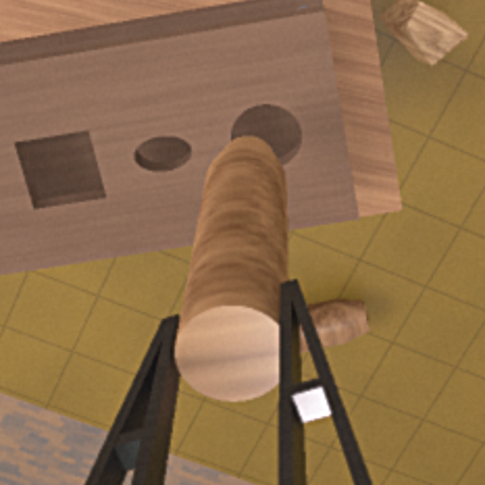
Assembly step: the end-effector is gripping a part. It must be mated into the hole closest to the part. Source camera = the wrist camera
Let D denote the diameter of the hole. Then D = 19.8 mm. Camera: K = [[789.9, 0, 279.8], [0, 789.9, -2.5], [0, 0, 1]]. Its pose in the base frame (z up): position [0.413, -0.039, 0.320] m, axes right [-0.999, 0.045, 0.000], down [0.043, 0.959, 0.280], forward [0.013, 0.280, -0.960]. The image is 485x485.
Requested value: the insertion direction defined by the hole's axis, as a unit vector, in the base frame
[0.00, 0.00, -1.00]
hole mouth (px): (266, 137)
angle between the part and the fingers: 0 degrees
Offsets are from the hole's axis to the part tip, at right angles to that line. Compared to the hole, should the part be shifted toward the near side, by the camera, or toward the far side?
Toward the far side, 2.5 mm.
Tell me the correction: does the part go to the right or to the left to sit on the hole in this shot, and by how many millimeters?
To the right, 4.5 millimeters
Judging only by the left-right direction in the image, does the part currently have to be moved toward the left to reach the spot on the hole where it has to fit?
No
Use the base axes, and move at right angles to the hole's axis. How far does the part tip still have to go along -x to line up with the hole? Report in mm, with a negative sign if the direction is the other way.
4.2
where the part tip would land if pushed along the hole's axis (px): (250, 128)
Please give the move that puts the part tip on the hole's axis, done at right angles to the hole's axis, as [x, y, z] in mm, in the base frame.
[-4.2, 3.0, 0.0]
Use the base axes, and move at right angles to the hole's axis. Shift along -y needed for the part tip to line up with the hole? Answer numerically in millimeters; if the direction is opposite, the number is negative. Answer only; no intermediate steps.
-3.0
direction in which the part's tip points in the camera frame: [0.00, -0.28, 0.96]
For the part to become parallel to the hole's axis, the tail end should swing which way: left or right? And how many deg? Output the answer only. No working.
0 degrees
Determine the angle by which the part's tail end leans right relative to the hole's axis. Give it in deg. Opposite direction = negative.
0
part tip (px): (248, 159)
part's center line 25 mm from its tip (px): (243, 213)
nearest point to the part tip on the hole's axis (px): (265, 169)
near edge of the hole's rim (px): (268, 104)
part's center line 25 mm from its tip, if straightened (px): (243, 213)
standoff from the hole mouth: 18.5 mm
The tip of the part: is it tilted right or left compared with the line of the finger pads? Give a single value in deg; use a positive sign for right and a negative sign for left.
0
